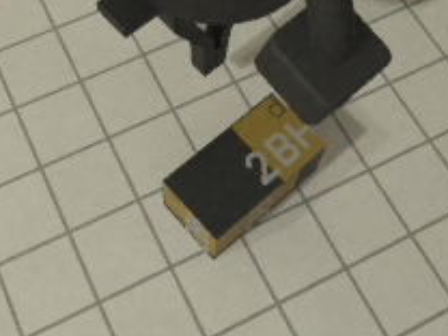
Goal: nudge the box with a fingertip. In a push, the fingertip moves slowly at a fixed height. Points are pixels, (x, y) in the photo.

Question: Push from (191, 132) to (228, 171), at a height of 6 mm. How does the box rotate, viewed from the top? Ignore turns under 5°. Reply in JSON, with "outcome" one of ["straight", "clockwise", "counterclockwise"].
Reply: {"outcome": "straight"}
